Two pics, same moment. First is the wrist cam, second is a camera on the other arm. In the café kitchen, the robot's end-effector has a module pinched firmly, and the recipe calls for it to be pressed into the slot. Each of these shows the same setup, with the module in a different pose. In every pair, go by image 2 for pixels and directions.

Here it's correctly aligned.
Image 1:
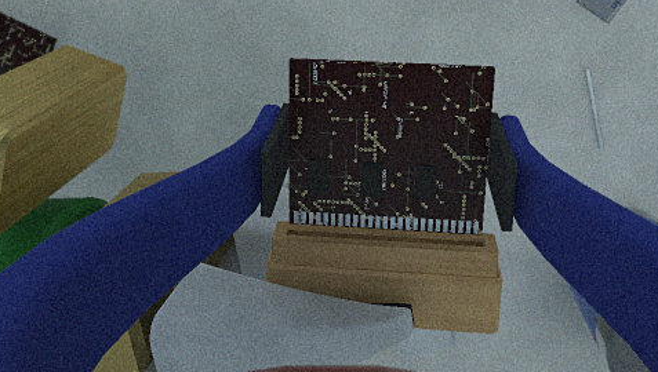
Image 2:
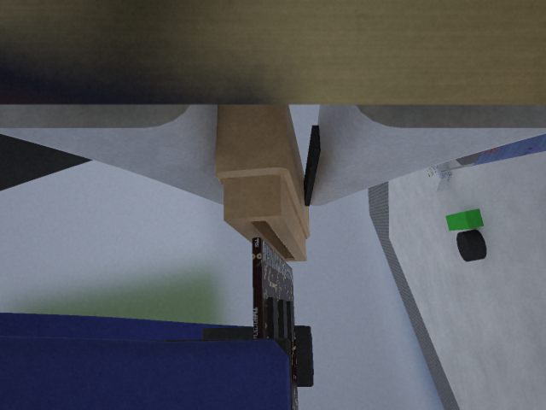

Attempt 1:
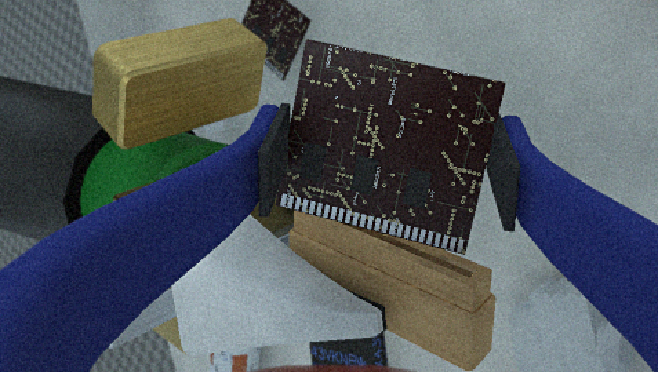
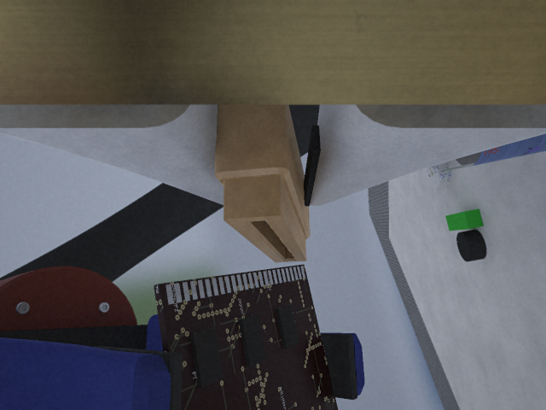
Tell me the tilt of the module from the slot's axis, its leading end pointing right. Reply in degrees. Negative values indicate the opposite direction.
-11

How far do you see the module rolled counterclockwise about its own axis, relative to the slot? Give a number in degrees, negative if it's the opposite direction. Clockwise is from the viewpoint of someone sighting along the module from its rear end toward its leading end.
+28

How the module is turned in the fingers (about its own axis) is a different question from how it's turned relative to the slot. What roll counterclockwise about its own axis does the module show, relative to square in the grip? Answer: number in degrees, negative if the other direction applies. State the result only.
-6

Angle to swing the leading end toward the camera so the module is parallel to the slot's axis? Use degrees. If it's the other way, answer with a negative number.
-3
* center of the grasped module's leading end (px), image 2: (245, 272)

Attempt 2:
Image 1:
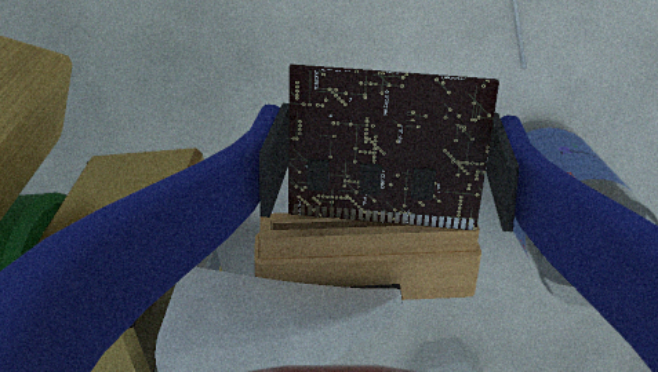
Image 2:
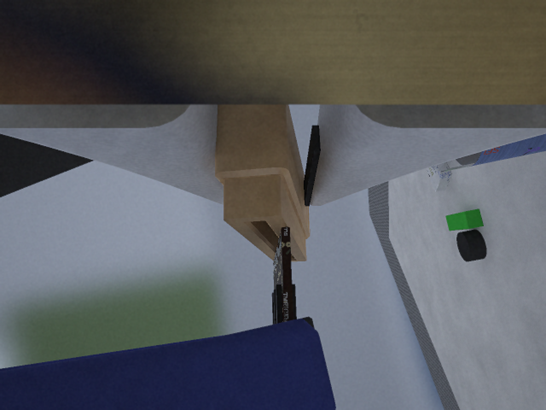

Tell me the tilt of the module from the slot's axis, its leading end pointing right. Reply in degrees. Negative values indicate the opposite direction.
0

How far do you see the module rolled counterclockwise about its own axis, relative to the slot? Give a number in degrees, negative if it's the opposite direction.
-10

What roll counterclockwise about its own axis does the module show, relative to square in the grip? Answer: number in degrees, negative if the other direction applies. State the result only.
0

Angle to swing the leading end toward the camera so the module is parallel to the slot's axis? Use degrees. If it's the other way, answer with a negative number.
0
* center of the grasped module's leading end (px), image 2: (279, 249)

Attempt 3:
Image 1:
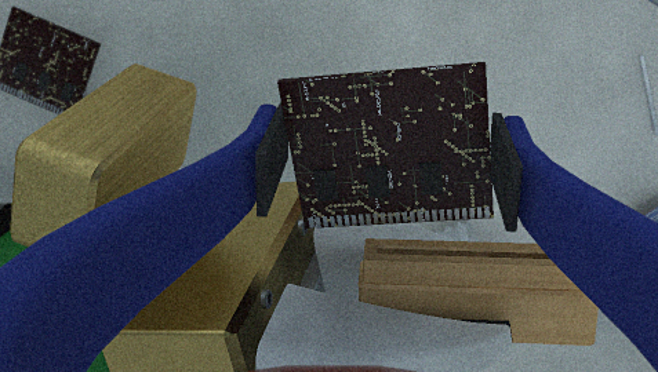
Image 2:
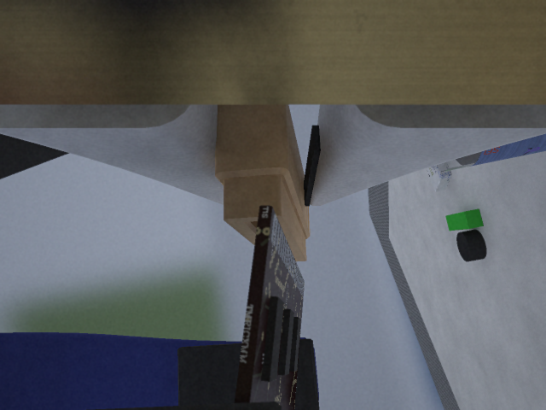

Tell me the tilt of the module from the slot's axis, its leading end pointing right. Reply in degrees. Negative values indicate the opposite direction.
+8

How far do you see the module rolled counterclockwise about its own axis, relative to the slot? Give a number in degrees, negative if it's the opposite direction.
0

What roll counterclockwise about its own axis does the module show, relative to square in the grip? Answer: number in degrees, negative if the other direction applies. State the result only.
+1

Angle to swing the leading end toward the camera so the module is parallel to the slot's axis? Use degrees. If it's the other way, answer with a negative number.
+5
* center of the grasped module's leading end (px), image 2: (289, 255)

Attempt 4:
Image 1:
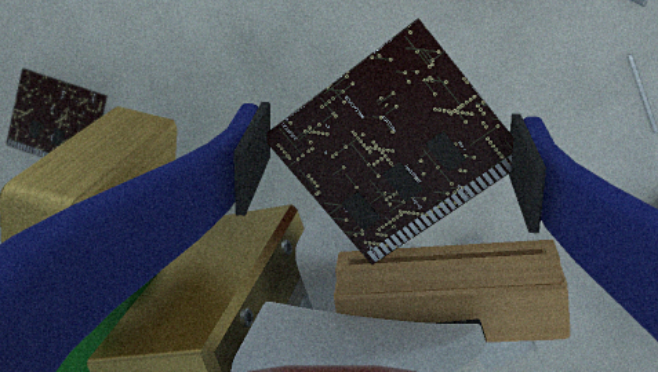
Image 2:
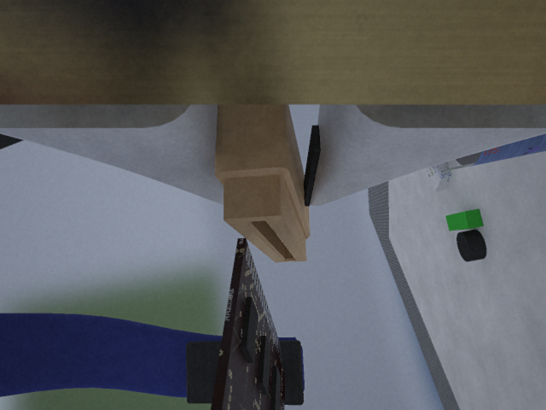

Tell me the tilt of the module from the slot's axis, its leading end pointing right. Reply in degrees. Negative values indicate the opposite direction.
+4

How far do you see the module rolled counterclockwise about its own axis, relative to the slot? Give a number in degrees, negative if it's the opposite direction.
+1

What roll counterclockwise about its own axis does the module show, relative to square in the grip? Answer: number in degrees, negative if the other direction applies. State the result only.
-1

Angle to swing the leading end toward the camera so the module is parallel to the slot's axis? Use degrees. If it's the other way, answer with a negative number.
+31
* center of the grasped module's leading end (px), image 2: (266, 310)
